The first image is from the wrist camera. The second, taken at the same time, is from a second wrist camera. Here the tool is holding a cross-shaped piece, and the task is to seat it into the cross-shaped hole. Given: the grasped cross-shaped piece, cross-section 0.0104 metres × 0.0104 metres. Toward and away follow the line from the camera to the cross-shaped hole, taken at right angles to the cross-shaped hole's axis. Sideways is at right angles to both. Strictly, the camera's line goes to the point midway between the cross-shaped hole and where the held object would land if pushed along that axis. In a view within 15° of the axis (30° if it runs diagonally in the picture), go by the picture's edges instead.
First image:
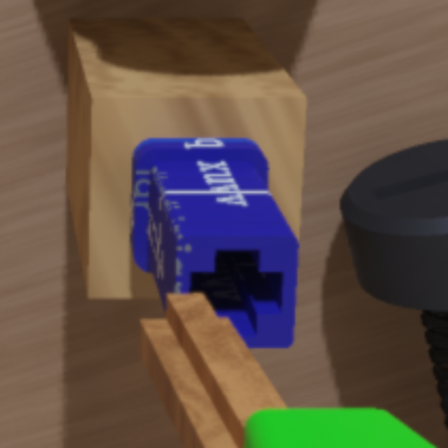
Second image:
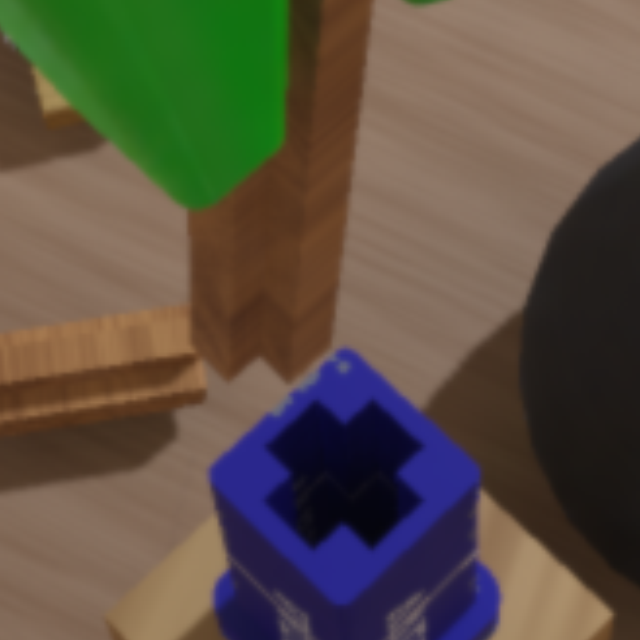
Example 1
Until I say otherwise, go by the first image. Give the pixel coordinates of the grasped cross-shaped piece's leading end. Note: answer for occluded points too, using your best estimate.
(182, 333)
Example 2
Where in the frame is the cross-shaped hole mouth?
(235, 292)
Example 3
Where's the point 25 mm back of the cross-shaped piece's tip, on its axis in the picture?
(237, 431)
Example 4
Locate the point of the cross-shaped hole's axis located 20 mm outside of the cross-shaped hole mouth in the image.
(267, 365)
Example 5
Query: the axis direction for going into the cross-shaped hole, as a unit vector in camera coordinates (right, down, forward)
[0.00, -0.23, 0.97]
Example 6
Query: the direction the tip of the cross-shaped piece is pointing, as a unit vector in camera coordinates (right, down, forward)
[-0.08, -0.19, 0.98]
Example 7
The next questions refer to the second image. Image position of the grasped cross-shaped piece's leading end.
(260, 320)
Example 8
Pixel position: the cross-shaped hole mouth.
(343, 473)
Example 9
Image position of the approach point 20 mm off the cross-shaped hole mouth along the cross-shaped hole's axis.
(332, 368)
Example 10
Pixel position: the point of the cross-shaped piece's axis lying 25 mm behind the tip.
(269, 170)
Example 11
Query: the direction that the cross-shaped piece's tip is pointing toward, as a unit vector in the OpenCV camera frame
[-0.08, 0.44, 0.89]
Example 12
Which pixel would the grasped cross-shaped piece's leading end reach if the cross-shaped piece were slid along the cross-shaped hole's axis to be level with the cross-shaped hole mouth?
(272, 392)
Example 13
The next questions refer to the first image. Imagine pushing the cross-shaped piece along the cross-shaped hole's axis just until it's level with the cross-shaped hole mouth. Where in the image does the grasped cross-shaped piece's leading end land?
(167, 287)
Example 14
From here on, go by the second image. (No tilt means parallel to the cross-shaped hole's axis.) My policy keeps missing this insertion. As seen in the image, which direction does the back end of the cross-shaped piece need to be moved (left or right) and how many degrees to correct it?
Left, 4.8 degrees
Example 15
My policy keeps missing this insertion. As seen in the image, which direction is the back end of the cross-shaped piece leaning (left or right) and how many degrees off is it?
Right, 4.8 degrees
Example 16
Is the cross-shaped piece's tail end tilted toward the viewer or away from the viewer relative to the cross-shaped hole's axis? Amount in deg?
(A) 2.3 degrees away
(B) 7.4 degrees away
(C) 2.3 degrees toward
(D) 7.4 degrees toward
C
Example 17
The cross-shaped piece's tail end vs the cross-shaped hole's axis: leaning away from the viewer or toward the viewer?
Toward
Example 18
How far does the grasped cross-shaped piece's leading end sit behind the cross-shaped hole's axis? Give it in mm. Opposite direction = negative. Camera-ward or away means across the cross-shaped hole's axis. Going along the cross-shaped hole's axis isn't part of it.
7.4
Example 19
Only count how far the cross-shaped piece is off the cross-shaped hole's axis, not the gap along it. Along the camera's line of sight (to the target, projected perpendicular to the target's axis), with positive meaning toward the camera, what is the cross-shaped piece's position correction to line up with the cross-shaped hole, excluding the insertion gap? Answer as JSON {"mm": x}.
{"mm": 7.4}
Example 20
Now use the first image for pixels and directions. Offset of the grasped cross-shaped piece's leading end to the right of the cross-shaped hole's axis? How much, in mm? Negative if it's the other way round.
-7.9
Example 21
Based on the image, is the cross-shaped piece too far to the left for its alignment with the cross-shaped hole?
Yes
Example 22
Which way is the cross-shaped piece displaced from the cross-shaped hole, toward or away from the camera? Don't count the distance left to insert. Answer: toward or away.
toward
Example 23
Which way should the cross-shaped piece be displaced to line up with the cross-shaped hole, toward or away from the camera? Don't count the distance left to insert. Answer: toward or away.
away
